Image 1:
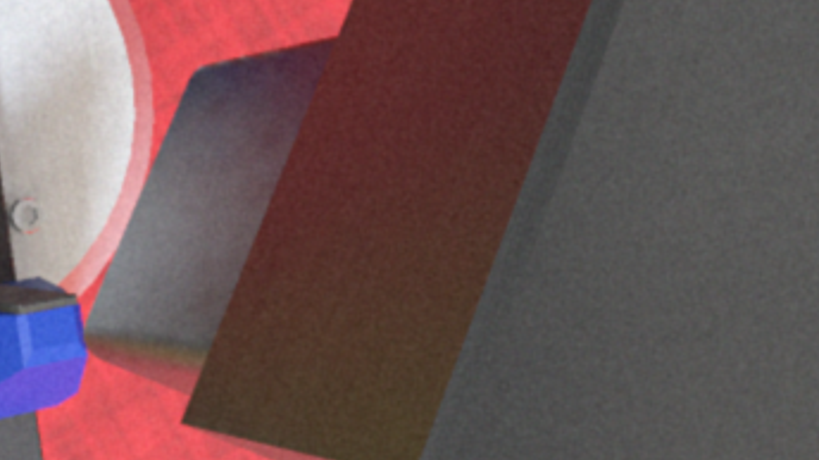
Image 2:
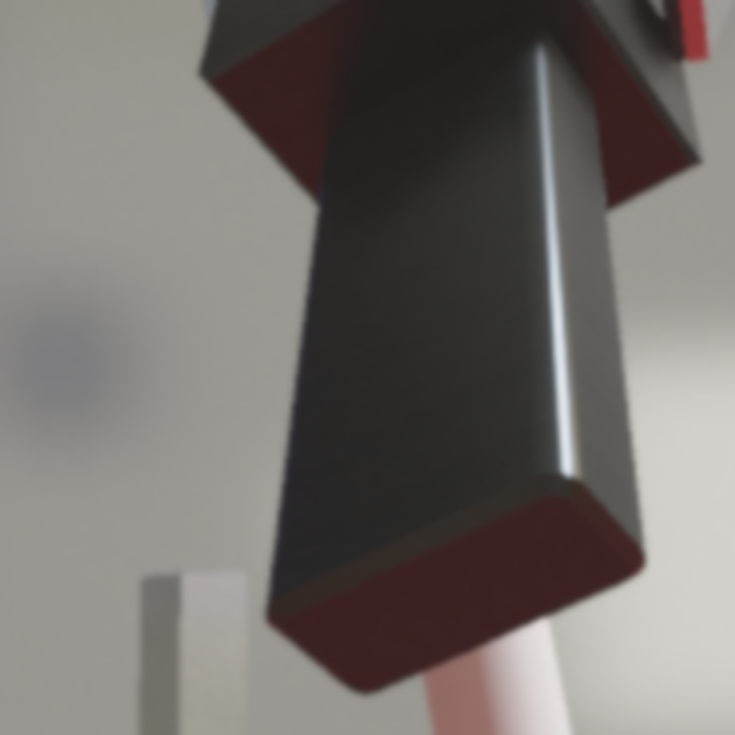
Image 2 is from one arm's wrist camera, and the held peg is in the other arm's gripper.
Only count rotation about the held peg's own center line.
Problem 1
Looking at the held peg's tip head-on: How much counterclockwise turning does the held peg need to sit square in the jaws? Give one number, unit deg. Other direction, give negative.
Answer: -23.1
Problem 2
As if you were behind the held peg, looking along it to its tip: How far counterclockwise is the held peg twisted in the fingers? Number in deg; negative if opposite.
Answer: -23.1
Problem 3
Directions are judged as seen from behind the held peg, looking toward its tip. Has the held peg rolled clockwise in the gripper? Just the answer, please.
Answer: Yes
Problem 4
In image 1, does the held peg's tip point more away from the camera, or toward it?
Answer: Away
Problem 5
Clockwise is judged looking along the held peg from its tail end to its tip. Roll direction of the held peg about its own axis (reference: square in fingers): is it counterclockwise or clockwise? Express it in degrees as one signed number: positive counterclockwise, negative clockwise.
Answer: -23.1
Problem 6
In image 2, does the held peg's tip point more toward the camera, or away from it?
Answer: Toward
